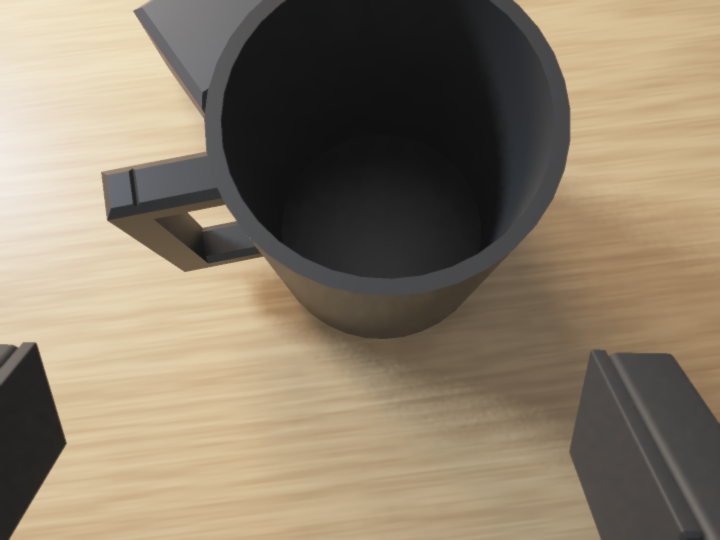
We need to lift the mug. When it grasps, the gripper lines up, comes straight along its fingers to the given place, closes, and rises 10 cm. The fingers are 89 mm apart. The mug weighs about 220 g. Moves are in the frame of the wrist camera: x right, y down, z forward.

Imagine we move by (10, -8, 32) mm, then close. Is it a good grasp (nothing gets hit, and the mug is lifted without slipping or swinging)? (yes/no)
no

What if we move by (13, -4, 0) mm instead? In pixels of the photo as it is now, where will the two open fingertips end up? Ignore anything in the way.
(132, 369) and (658, 377)

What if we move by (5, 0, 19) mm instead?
(126, 375) and (570, 381)

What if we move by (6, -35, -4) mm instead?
(77, 185) and (624, 189)

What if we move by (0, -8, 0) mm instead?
(54, 348) and (578, 356)

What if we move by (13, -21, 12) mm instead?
(153, 272) and (624, 277)
